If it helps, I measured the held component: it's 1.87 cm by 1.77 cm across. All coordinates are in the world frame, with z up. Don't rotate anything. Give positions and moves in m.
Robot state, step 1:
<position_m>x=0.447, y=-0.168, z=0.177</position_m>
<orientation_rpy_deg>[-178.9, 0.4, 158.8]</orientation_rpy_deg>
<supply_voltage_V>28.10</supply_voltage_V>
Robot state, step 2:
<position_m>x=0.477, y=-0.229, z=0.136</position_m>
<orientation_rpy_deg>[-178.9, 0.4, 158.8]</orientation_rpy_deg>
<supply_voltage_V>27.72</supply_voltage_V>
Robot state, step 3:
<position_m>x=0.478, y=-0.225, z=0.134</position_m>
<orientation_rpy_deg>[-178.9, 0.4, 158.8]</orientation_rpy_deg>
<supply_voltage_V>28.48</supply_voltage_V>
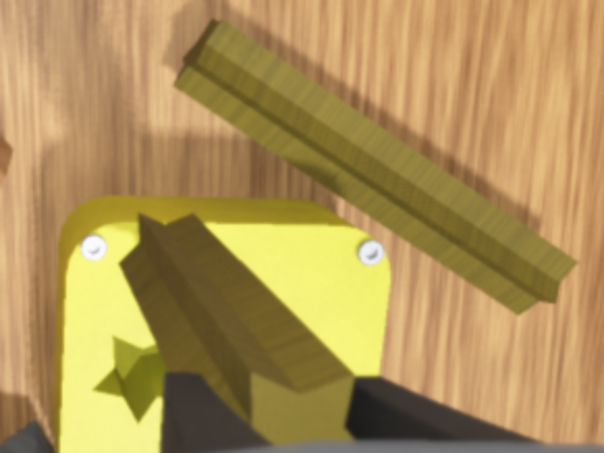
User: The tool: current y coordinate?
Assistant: -0.225
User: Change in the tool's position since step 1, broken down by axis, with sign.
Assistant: x=0.031, y=-0.057, z=-0.043
